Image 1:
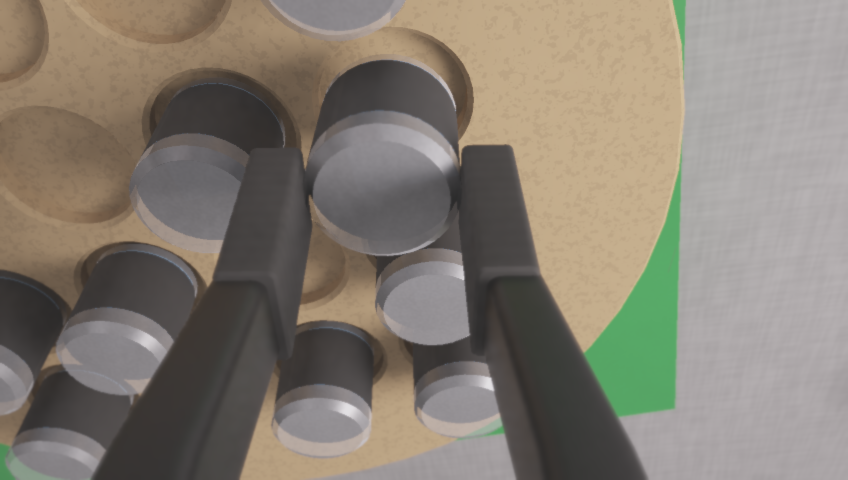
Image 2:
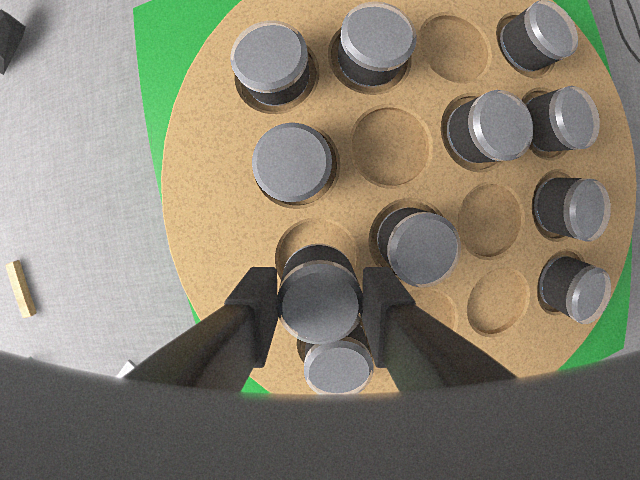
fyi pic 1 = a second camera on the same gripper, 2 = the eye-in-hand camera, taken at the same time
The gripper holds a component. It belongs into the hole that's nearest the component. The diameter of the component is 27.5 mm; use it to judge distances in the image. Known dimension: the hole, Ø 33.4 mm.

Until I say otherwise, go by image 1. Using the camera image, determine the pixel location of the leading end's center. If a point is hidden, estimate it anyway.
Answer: (389, 113)
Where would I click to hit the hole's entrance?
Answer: (393, 104)
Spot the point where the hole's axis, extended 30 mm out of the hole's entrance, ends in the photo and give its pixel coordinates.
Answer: (391, 182)
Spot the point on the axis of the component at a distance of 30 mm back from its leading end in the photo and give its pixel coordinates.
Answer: (382, 194)
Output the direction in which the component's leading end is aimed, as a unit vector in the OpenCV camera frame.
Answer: [0.01, -0.61, 0.79]
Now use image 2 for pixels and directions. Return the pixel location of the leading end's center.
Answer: (318, 276)
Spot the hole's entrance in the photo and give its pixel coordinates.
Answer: (317, 259)
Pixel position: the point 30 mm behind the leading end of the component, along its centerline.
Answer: (320, 306)
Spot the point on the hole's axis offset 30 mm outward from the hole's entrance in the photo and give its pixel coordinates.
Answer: (316, 279)
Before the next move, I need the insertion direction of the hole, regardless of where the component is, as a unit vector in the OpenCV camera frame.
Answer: [0.00, -0.17, 0.99]
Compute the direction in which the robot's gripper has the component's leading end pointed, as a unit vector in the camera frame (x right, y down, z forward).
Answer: [-0.02, -0.21, 0.98]
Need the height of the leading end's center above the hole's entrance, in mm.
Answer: 11.0 mm
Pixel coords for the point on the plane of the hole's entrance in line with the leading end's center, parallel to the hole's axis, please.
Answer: (318, 269)
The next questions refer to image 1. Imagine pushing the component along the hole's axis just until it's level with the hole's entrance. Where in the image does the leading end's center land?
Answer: (390, 87)
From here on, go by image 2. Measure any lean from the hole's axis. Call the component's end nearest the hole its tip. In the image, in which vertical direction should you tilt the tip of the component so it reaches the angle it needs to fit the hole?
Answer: Down
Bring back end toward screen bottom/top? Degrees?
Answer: Toward screen top, 2°
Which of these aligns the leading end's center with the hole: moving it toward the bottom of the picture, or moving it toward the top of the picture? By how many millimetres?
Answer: Up, 4.1 mm
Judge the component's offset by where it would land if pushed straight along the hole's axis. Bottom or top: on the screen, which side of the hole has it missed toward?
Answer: bottom
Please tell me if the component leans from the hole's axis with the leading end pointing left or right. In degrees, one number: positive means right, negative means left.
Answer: -1
